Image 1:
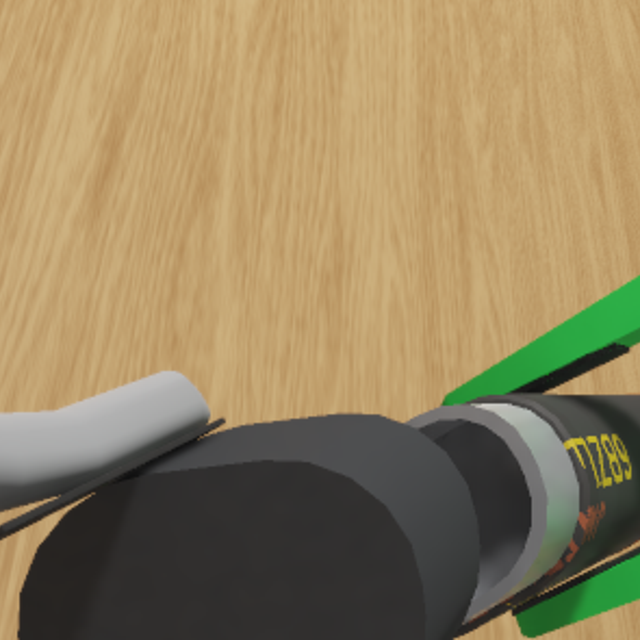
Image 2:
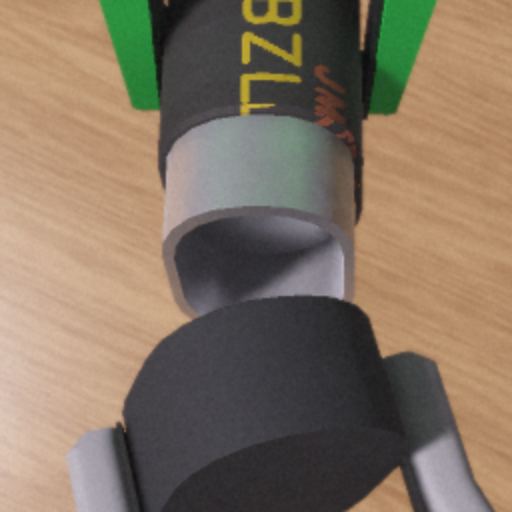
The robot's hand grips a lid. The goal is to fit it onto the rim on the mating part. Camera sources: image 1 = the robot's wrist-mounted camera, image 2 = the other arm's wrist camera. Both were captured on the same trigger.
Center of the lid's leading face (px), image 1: (308, 553)
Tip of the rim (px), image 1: (417, 528)
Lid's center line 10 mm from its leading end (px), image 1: (260, 593)
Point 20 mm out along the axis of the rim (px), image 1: (324, 553)
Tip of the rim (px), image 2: (261, 277)
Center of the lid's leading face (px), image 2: (243, 371)
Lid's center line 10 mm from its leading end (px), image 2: (262, 443)
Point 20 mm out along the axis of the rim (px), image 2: (258, 427)
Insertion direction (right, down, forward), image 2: [0.02, -0.93, 0.38]
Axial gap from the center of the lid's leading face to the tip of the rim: 9 mm
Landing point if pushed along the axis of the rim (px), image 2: (245, 307)
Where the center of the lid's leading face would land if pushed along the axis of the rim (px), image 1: (351, 541)
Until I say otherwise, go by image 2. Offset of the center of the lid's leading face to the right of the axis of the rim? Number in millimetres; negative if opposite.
-2
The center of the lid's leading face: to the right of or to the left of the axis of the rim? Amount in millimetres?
2 mm left
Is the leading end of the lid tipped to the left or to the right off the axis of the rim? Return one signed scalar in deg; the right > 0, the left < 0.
-15
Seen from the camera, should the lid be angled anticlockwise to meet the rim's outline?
Yes
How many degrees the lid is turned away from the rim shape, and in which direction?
24° clockwise
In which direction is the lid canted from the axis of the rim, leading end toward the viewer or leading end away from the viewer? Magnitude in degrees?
0 degrees
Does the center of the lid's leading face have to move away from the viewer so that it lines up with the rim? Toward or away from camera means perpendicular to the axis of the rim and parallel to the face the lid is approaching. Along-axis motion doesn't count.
No
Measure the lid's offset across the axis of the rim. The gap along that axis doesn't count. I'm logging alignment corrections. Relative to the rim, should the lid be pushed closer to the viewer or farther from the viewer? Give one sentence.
It should be pushed closer to the viewer.
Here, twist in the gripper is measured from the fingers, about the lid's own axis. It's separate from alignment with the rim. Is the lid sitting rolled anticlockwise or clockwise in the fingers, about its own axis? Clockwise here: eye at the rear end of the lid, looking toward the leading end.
Clockwise
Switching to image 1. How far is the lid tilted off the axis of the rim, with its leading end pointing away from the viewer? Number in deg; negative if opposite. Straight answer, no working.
+2
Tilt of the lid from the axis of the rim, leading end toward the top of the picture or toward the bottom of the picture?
Up
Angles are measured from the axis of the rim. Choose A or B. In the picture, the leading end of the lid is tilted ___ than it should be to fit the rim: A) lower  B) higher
B
